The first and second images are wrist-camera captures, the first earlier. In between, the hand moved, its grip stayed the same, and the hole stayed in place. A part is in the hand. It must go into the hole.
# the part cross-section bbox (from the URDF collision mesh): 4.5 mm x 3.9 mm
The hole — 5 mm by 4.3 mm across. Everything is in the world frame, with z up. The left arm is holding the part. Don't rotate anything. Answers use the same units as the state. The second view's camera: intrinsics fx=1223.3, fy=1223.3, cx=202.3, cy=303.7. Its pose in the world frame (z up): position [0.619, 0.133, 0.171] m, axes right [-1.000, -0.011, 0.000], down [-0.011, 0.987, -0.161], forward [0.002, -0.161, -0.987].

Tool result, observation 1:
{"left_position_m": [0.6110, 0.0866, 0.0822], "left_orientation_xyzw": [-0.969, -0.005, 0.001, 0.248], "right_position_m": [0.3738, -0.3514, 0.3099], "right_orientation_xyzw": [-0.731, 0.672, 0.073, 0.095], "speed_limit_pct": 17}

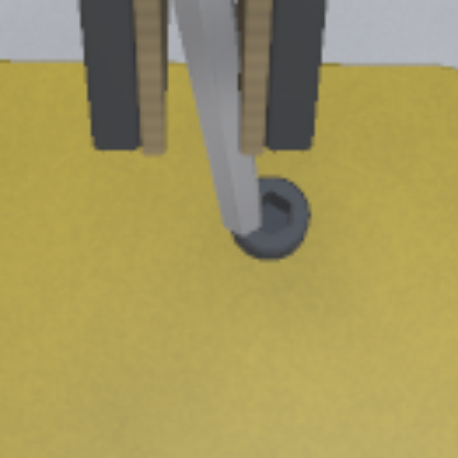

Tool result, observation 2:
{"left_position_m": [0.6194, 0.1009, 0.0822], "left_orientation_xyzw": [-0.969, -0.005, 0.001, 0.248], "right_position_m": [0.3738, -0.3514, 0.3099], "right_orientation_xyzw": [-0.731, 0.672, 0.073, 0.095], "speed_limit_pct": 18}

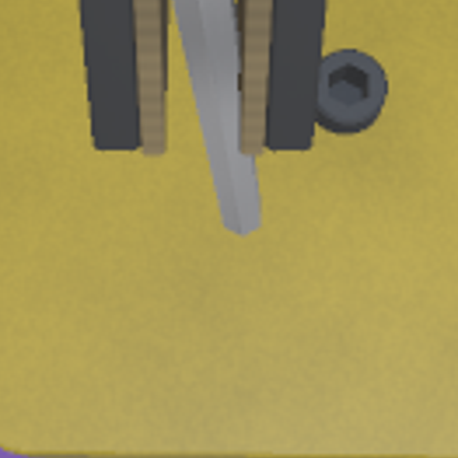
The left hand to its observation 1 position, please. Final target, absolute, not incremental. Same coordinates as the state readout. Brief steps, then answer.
Now at [0.6194, 0.1009, 0.0822]
Move by [-0.0084, -0.0143, 0.0000]
x: 0.6194 - 0.0084 = 0.6110
y: 0.1009 - 0.0143 = 0.0866
z: 0.0822 + 0.0000 = 0.0822
So: [0.6110, 0.0866, 0.0822]
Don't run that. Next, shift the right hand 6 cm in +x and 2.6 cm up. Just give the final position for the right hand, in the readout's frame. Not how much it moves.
[0.4338, -0.3514, 0.3359]
